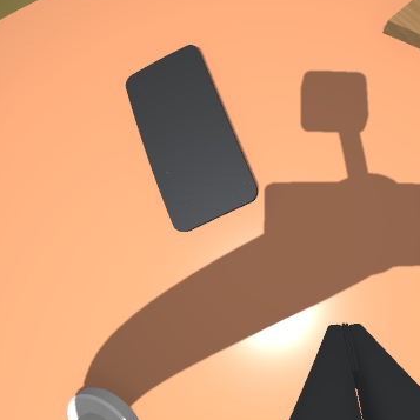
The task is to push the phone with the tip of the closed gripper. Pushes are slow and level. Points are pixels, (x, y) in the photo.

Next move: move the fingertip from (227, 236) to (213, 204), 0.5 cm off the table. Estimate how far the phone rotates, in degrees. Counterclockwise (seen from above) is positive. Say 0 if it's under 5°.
0

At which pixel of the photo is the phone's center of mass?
(184, 132)
